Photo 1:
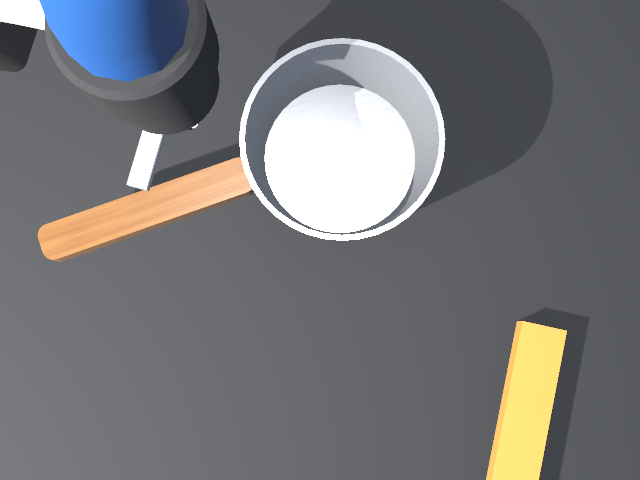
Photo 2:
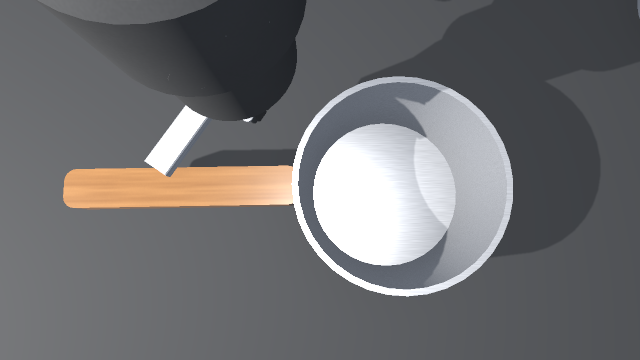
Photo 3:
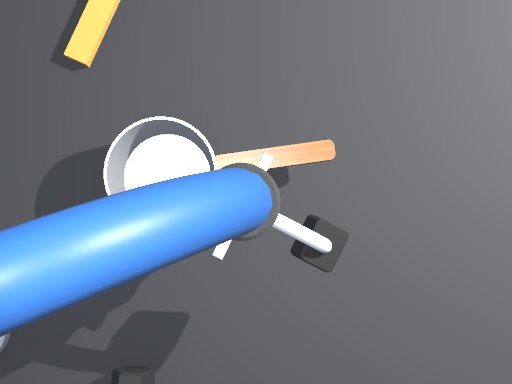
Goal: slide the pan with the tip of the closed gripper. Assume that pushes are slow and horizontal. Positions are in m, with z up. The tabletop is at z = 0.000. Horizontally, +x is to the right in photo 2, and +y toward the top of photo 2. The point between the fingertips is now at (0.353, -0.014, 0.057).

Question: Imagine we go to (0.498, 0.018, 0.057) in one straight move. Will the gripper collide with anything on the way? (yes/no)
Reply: yes
